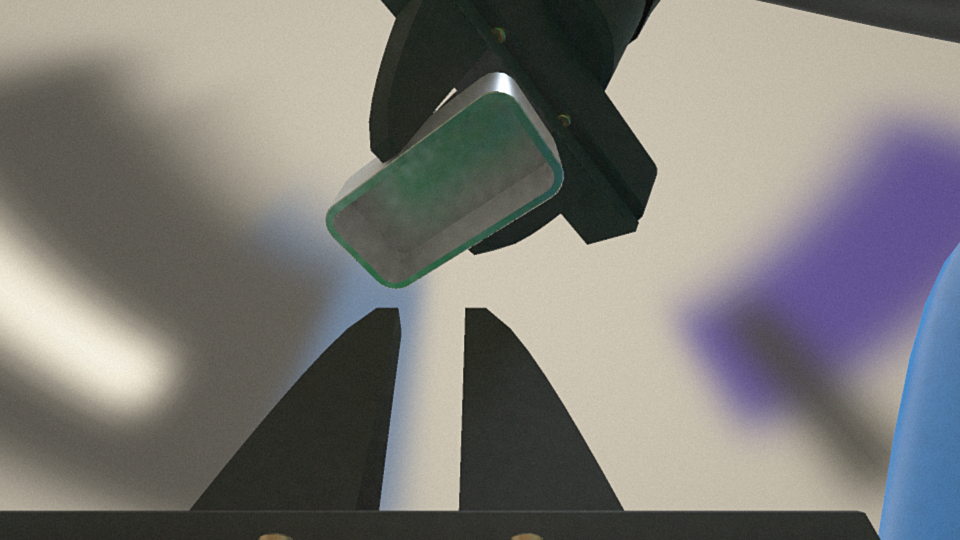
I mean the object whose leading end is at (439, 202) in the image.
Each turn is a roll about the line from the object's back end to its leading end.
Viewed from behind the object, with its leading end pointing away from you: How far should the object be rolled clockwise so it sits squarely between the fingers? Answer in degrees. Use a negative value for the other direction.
4
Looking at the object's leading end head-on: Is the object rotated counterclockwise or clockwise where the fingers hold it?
clockwise
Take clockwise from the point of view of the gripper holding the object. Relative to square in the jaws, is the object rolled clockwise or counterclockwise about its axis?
counterclockwise
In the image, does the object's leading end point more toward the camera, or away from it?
toward
